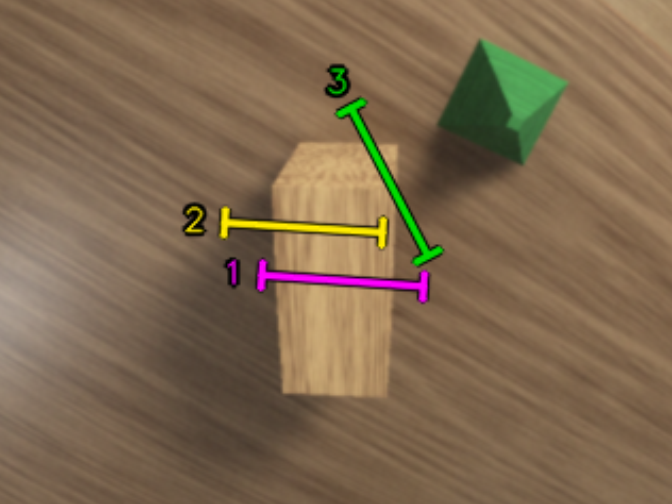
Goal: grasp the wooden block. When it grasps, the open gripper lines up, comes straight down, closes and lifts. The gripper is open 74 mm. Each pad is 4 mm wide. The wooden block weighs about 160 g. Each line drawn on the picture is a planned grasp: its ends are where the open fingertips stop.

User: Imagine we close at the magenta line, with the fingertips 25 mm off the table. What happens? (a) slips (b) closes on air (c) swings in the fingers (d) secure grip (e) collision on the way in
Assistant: d
